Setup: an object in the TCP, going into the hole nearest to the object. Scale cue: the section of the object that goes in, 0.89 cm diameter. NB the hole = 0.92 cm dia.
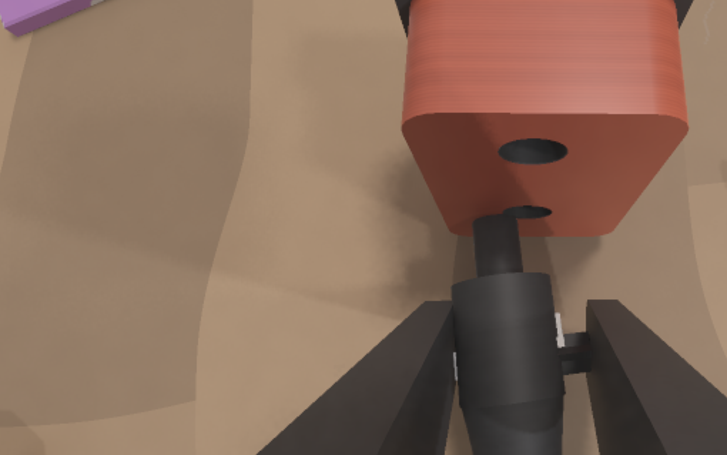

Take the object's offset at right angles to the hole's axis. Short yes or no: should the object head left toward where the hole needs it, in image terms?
No
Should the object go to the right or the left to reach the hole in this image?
The right
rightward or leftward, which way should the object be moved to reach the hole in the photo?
rightward
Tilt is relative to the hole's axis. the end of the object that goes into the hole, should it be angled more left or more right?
right
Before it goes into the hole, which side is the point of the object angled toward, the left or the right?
It's angled toward the left.
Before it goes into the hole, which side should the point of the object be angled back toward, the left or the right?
It should be angled back toward the right.
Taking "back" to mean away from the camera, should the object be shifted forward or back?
forward
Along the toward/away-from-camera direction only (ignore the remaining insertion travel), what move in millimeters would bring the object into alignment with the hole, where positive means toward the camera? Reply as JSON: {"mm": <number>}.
{"mm": 3}
